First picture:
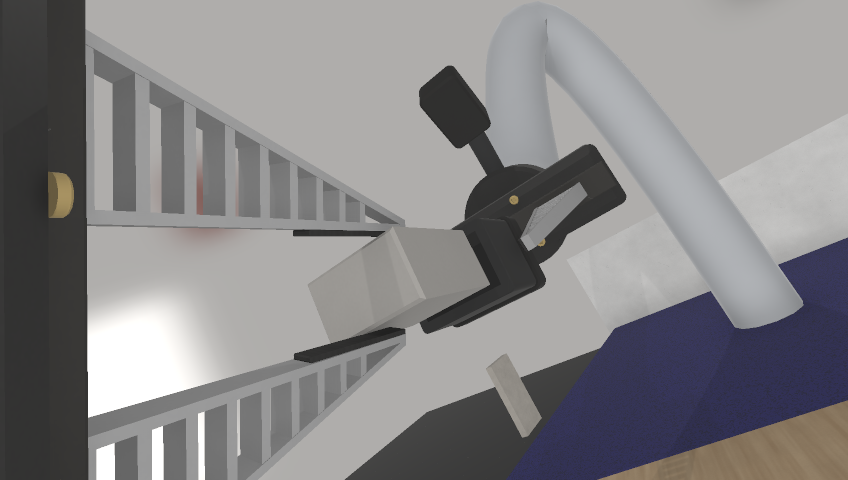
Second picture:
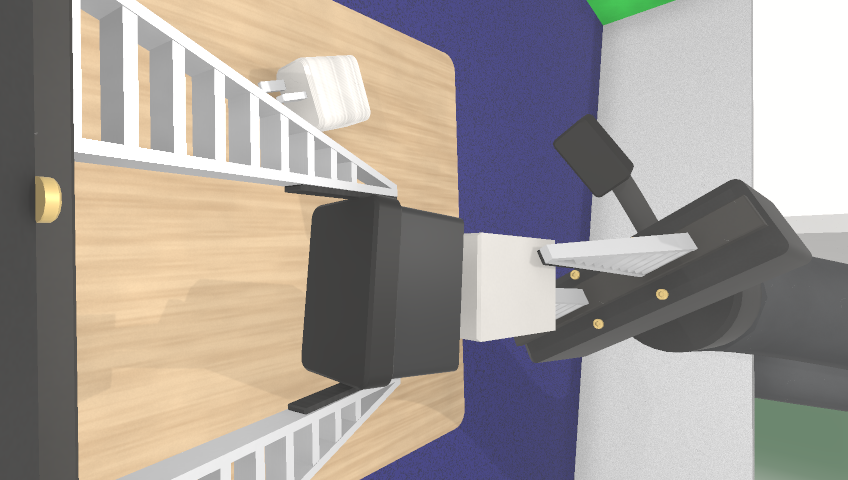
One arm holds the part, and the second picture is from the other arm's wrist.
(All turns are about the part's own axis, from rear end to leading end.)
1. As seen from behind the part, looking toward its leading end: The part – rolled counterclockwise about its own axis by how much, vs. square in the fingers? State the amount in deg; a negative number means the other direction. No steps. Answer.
29

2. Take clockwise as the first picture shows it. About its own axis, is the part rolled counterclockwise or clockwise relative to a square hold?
counterclockwise

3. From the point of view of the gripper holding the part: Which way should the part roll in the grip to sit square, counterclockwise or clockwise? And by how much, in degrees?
clockwise, 29°
